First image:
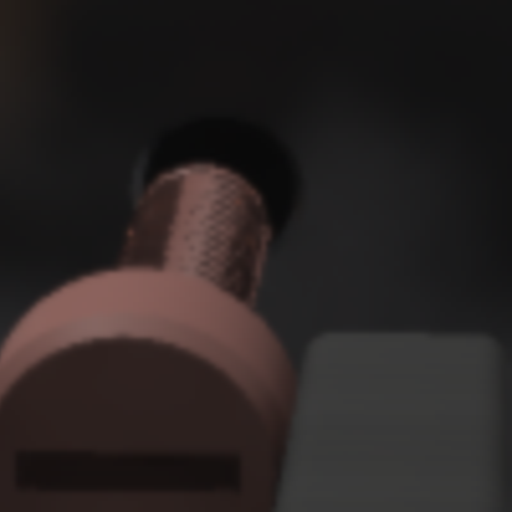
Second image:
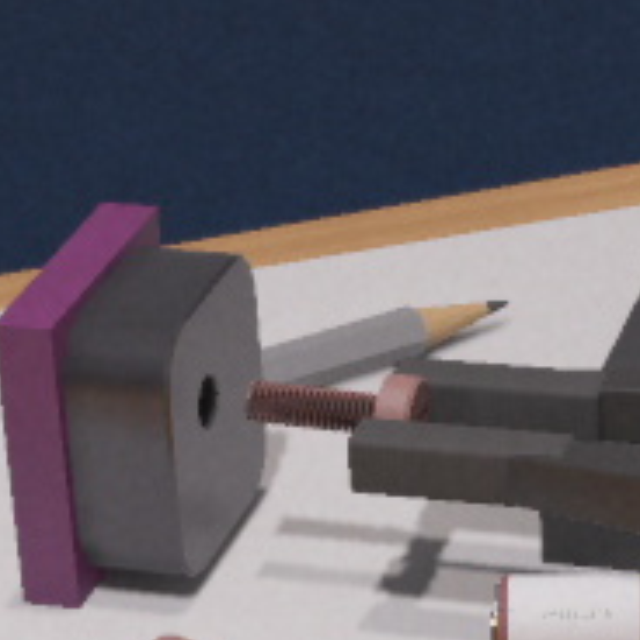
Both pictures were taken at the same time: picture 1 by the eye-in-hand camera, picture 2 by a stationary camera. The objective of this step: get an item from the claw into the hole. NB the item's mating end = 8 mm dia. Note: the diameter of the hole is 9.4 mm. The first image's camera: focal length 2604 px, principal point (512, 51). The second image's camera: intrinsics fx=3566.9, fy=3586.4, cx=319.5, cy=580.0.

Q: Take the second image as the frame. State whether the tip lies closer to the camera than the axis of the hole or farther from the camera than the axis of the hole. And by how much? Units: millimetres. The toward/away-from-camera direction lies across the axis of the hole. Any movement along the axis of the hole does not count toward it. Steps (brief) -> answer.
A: The second image: tip at (252, 400), hole at (208, 401)
The first image: tip at (202, 227), hole at (218, 193)
Let g be the gap along the axis, d the offset away from the second image's camera, and s the offset downward in the second image
s ≈ -0.7 mm
In the second image it looks 7.9 mm out along the axis: 0.94 g + 0.33 d = 7.9
In the first image it looks -0.3 mm across the axis (right is positive): 0.98 d - 0.18 s = -0.3
Solving: g = 8.6 mm, d = -0.4 mm
=> 0.4 mm closer
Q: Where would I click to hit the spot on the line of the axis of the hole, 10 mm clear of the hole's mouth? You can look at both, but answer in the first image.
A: (200, 249)
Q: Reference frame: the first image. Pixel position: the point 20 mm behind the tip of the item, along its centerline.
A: (159, 368)
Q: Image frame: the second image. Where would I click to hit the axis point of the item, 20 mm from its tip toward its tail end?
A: (357, 412)
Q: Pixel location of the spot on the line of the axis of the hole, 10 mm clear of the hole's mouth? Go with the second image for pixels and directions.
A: (260, 405)
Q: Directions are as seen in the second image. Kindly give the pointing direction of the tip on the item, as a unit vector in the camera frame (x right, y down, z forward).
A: [-0.95, -0.12, 0.29]
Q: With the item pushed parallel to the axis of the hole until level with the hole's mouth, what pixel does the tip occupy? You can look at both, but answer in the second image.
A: (208, 396)
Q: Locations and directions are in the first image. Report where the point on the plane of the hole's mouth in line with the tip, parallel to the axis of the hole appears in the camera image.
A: (217, 180)
